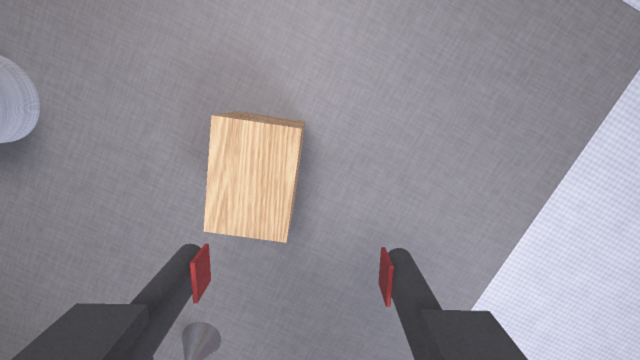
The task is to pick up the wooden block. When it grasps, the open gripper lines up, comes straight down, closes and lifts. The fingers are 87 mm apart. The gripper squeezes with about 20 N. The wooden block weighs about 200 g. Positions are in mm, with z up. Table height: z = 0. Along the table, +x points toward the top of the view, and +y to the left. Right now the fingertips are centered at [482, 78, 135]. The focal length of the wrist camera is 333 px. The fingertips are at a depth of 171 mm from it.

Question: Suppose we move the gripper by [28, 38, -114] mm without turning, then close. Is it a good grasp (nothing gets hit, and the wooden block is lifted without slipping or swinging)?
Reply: Yes
